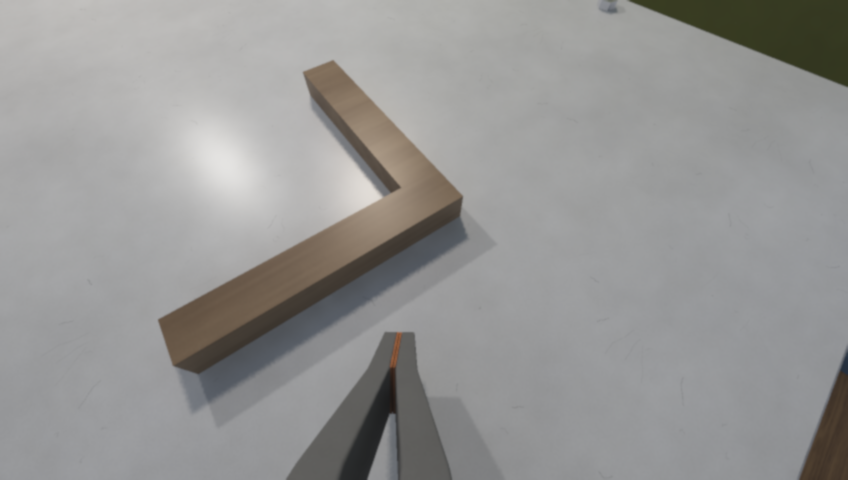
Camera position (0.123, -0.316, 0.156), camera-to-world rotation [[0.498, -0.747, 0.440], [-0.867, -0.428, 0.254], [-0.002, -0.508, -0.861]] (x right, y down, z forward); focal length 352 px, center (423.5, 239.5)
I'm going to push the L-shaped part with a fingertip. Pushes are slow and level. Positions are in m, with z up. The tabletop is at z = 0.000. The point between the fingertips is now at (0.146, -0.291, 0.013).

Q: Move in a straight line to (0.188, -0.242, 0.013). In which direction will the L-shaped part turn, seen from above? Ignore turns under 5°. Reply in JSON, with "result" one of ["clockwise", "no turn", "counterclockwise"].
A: {"result": "no turn"}

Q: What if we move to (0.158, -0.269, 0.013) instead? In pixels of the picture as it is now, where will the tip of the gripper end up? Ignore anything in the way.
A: (369, 301)

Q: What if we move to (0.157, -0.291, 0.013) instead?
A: (413, 327)

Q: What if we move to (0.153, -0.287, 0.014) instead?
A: (399, 329)
